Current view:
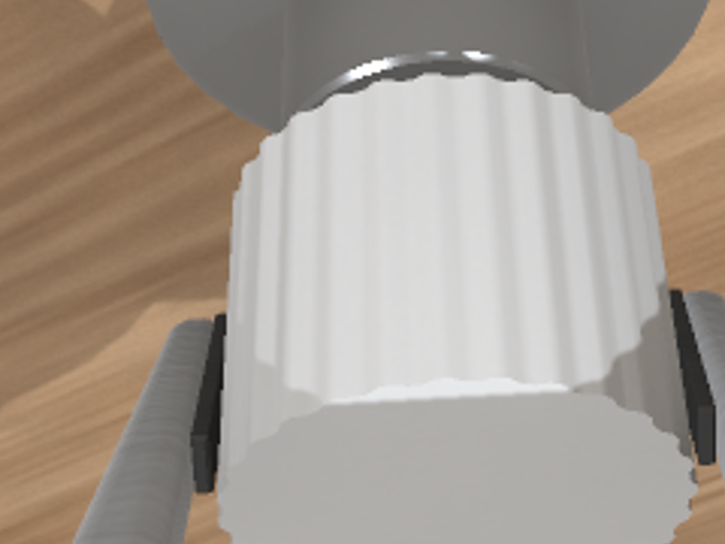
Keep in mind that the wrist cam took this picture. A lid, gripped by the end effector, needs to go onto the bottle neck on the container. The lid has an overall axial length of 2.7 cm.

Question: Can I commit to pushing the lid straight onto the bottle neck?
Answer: Yes. It's lined up and straight, so guide it straight on.
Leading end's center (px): (444, 210)
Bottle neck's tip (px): (439, 161)
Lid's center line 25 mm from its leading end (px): (457, 482)
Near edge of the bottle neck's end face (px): (435, 61)
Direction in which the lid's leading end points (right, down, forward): [-0.05, -0.68, 0.73]
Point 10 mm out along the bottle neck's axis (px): (444, 257)
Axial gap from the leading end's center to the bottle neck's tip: 5.2 mm
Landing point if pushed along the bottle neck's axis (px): (442, 160)
